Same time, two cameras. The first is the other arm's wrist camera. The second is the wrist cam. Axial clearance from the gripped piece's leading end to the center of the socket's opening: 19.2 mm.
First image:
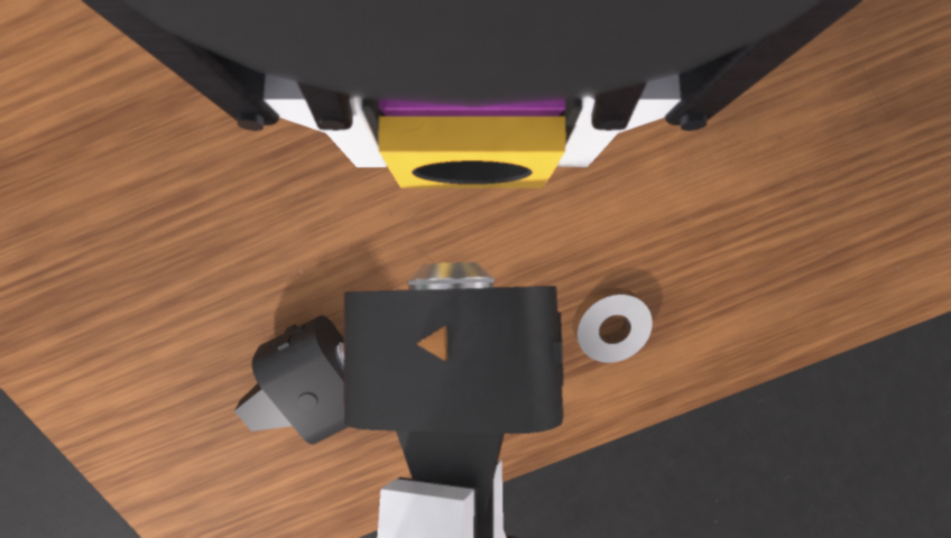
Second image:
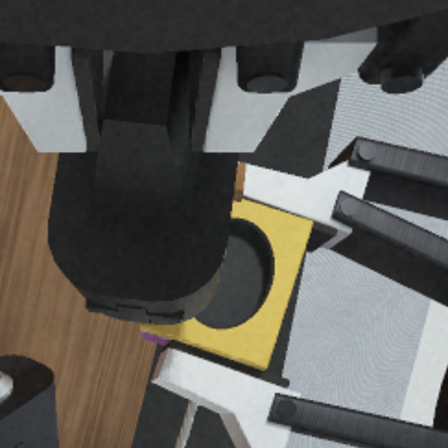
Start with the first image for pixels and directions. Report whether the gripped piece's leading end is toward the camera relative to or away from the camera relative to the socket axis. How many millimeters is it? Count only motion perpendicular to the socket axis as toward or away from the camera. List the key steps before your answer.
The first image: tip at (450,263), socket at (472,173)
The second image: tip at (159,202), socket at (227,272)
Let g be the gap along the axis, d the offset away from the first image's camera, and s the offset to the right in the first image
s ≈ -5.3 mm
In the first image it looks 23.2 mm out along the axis: 0.97 g + 0.25 d + 0.01 s = 23.2
In the second image it looks -19.0 mm across the axis (right is positive): -1.0 d + 0.02 s = -19.0
Solving: g = 19.1 mm, d = 18.9 mm
Final answer: away, 18.9 mm

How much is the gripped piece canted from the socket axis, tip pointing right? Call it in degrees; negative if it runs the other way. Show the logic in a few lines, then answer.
Tip at (450,263)
50 mm back along its center line: (455,458)
If it were straight, that would be at (449,460)
The difference has a component of 5.9 px right
At about 3.92 px/mm, that's 5.9 / 3.92 = 1.5 mm
Its rear end leans asin(1.5 / 50) = 2° that way, so its tip points left
Final answer: -2

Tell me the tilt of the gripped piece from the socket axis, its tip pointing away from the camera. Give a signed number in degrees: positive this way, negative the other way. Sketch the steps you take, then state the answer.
Tip at (450,263)
50 mm back along its center line: (455,458)
If it were straight, that would be at (449,460)
The difference has a component of 1.9 px away from the camera
At about 1.22 px/mm, that's 1.9 / 1.22 = 1.6 mm
Its rear end leans asin(1.6 / 50) = 2° that way, so its tip points toward the camera
Final answer: -2

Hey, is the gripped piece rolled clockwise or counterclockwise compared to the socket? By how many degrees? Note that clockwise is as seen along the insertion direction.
counterclockwise, 11 degrees

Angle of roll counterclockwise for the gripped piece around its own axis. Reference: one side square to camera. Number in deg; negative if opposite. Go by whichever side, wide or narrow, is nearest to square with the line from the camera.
13

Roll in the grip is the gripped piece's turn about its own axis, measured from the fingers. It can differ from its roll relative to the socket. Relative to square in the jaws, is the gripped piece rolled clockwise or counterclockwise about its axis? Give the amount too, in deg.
clockwise, 8 degrees
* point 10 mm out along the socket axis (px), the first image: (472,217)
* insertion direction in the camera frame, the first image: [0.00, -1.00, 0.08]
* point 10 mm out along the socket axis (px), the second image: (231,263)
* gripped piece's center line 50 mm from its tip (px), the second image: (146,113)
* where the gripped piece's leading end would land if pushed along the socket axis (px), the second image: (159,225)
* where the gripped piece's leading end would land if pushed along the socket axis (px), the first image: (450,191)
